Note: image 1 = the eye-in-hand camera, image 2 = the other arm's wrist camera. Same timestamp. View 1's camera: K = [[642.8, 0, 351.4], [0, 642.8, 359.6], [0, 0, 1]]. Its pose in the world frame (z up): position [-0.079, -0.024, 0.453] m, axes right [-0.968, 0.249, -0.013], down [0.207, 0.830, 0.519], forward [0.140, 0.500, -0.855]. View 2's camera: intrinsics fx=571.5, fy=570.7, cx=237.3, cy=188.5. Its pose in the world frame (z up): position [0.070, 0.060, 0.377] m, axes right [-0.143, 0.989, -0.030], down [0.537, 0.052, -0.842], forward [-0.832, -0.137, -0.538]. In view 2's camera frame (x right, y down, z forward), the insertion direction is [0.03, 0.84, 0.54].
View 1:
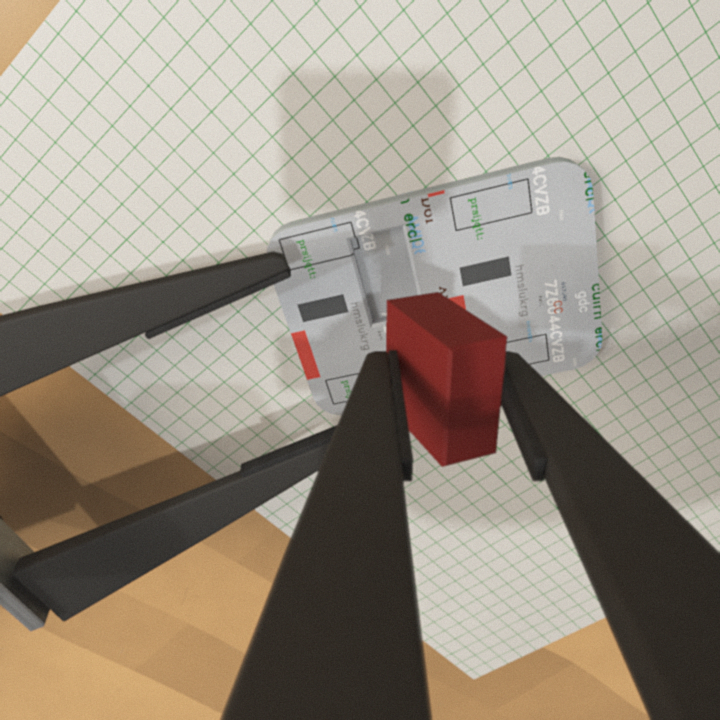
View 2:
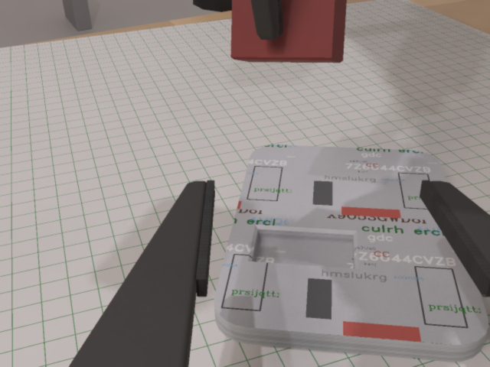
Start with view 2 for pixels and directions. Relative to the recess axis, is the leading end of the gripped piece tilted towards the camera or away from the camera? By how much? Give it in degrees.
23° towards
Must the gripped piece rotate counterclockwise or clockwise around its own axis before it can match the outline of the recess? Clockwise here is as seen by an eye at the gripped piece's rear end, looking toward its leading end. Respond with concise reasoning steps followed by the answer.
Across its leading end, its midline runs from (242, 60) to (335, 61)
Matched to the recess, that would run from (239, 60) to (336, 62)
So it's rolled about 14° clockwise
=> counterclockwise
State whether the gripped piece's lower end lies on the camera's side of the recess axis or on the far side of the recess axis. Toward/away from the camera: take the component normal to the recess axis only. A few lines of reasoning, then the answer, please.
View 2: leading end at (287, 61), recess at (304, 245)
View 1: leading end at (410, 348), recess at (387, 278)
Let g be the gap along the axis, d the offset away from view 2's camera, and s the offset to the right in view 2
s ≈ -6.1 mm
In view 2 it looks 46.9 mm out along the axis: 0.79 g + 0.62 d + 0.01 s = 46.9
In view 1 it looks 3.9 mm across the axis (right is positive): 0.98 d + 0.19 s = 3.9
Solving: g = 55.4 mm, d = 5.2 mm
=> far side
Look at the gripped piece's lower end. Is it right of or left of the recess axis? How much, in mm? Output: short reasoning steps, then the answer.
Leading end at (287, 61), recess at (304, 245)
Gap along the axis ≈ 55.8 mm
Pushed straight in, it lands at (284, 234)
Its miss has a component of 20.1 px left
Scale that way ≈ 3.29 px/mm
Offset = 20.1 / 3.29 = 6.1 mm
=> 6.1 mm left
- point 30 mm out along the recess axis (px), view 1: (391, 324)
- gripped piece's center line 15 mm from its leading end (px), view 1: (441, 376)
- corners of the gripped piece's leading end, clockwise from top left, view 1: (387, 301), (434, 293), (430, 391), (387, 401)
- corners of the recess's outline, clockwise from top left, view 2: (257, 226), (353, 232), (355, 266), (251, 259)
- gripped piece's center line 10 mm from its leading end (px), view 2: (288, 21)
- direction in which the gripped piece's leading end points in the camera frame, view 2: [-0.03, 0.98, 0.17]
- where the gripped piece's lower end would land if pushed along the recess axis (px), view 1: (398, 256)
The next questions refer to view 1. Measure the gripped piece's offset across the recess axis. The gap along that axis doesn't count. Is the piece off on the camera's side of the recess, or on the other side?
the camera's side
